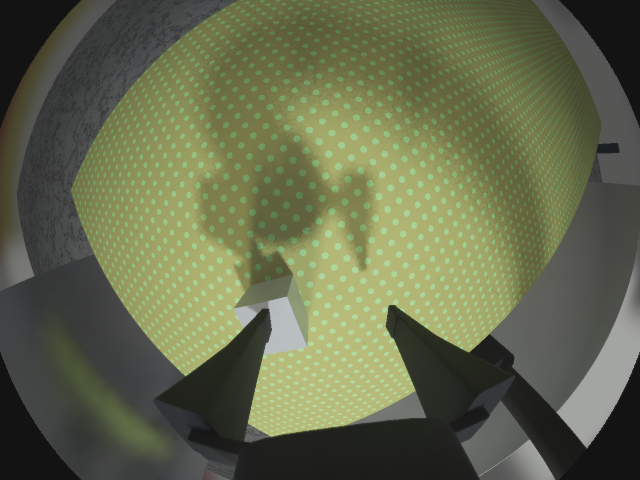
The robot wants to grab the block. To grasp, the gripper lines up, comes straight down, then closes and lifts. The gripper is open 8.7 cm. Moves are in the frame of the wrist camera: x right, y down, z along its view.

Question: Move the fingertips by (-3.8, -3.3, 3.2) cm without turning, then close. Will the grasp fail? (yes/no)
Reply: yes
